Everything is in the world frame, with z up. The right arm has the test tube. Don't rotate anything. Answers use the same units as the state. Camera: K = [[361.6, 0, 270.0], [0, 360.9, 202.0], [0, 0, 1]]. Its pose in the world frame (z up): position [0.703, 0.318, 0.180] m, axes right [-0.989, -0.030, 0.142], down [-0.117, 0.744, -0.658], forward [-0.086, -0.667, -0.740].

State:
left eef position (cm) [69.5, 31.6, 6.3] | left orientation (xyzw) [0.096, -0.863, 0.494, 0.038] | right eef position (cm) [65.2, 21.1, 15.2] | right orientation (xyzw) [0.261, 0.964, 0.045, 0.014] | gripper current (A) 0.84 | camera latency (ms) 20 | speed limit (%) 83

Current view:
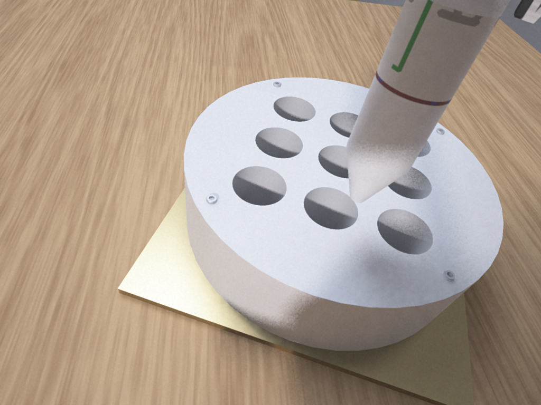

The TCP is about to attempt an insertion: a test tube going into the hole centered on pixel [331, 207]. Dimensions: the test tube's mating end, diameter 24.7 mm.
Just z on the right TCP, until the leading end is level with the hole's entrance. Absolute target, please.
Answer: [65.2, 21.1, 12.9]
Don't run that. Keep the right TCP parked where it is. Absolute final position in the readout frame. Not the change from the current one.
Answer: [65.2, 21.1, 15.2]
